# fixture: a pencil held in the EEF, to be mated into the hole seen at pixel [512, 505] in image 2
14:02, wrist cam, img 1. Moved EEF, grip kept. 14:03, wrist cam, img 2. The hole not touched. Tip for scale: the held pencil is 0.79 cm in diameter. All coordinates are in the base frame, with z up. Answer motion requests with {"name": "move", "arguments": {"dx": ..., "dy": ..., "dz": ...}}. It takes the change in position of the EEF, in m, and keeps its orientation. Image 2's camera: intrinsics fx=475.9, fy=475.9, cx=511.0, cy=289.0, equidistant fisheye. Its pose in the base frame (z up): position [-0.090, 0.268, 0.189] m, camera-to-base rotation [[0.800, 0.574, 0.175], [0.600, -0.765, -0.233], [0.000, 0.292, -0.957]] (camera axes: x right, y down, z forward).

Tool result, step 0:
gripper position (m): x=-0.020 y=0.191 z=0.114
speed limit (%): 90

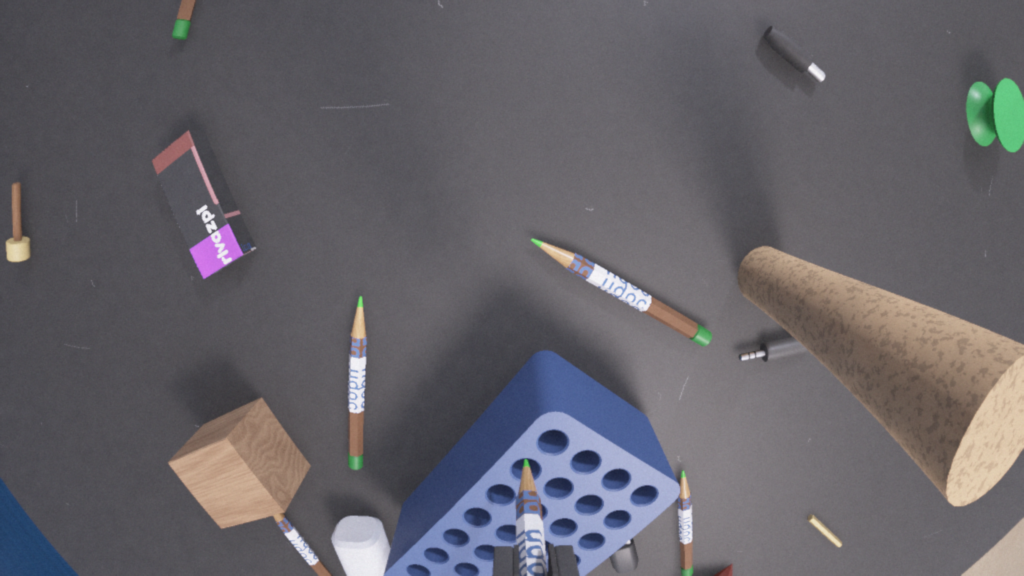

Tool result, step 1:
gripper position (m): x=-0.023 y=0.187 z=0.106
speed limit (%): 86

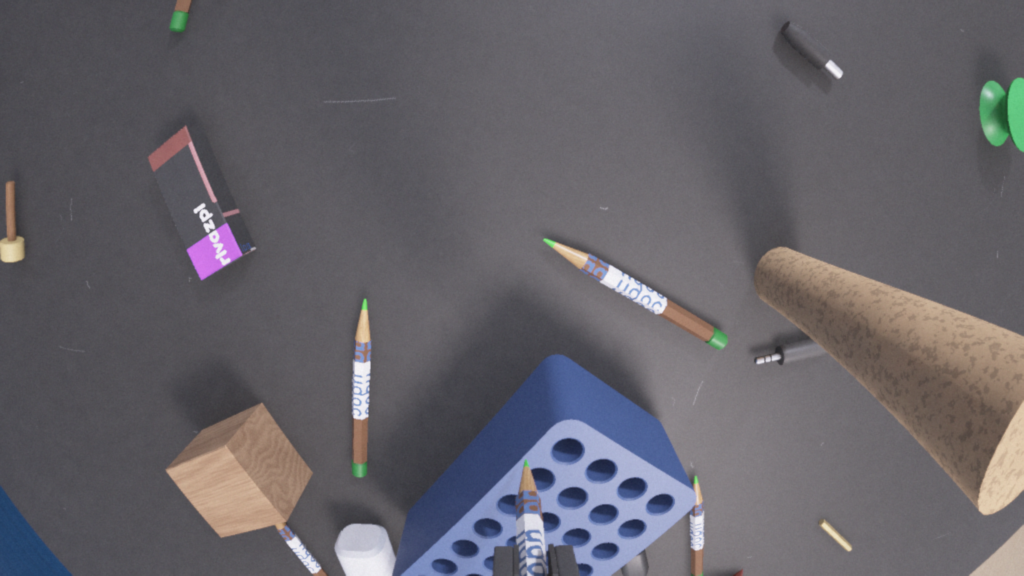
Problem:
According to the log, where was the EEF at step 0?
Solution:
x=-0.020 y=0.191 z=0.114
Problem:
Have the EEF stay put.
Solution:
{"name": "move", "arguments": {"dx": 0.000, "dy": 0.000, "dz": 0.000}}
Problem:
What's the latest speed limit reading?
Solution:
86%
